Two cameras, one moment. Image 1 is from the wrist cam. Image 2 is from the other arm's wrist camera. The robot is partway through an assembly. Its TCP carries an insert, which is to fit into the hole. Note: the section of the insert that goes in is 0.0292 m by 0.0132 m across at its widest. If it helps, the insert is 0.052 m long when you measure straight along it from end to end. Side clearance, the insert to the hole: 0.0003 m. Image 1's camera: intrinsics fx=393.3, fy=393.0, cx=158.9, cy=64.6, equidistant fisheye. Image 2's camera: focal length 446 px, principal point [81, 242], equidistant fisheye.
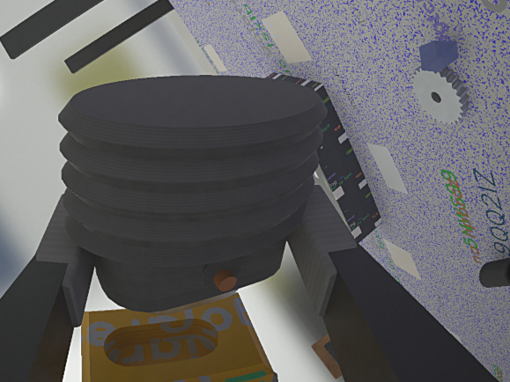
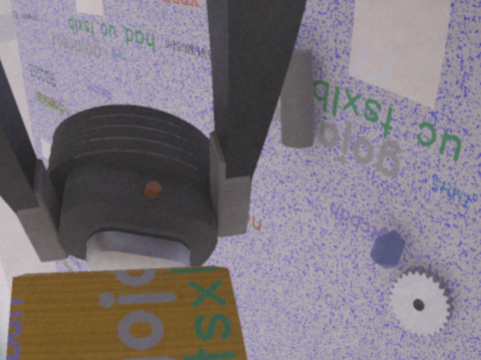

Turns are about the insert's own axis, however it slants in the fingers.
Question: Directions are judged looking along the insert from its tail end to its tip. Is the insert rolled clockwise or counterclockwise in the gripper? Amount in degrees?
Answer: Counterclockwise, 22.6 degrees
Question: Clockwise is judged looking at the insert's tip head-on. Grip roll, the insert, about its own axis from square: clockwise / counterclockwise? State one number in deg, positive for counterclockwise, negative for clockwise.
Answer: -22.6
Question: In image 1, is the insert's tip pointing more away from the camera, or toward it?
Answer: Away
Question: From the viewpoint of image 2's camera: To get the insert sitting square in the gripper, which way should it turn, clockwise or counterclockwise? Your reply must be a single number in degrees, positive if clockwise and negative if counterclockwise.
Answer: -22.6
